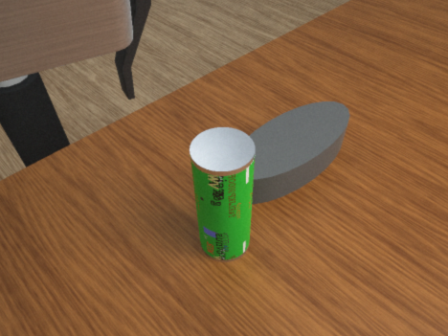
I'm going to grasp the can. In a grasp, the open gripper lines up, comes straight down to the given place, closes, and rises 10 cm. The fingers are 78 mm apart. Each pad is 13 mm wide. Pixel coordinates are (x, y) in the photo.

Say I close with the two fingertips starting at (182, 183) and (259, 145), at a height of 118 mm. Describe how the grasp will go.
It's held firmly, and lifts cleanly.
